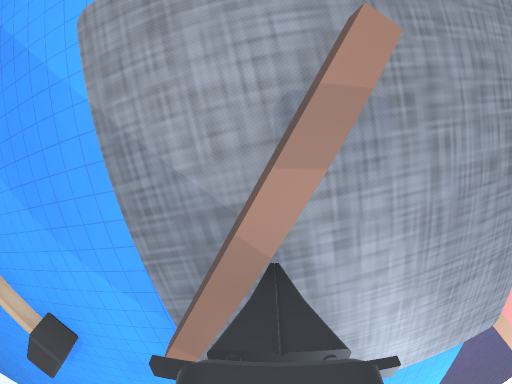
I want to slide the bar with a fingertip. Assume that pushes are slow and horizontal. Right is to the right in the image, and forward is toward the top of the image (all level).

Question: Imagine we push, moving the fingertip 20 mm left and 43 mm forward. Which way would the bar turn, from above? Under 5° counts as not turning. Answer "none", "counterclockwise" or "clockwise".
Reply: none

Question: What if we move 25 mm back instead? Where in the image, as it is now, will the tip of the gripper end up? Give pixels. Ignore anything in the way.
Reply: (272, 303)

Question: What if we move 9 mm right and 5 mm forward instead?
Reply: (287, 266)

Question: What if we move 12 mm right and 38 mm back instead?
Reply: (288, 315)

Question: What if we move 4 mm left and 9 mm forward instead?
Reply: (268, 261)
